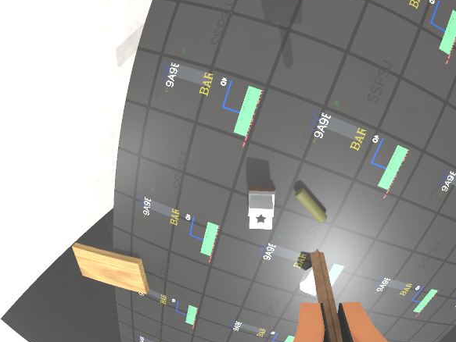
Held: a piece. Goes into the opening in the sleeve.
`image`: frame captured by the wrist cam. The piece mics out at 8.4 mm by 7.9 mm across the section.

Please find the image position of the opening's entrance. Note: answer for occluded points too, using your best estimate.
(260, 219)
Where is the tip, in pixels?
(316, 254)
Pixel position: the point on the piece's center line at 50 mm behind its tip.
(329, 319)
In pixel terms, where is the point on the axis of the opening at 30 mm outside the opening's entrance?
(260, 237)
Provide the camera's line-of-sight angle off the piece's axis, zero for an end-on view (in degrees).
41°
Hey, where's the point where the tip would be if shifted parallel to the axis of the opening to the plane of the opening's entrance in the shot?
(300, 194)
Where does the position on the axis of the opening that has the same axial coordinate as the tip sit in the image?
(260, 285)
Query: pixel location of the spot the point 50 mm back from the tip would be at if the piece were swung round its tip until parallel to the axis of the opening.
(333, 316)
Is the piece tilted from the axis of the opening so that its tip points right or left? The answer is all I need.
right
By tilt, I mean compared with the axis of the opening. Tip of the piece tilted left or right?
Right
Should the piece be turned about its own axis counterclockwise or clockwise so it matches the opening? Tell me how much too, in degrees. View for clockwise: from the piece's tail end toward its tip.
Hard to tell from this view: somewhere between 7° clockwise and 23° counterclockwise. A closer look or another angle would help.
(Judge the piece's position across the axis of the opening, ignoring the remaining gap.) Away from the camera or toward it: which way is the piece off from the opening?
toward
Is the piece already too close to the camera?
Yes
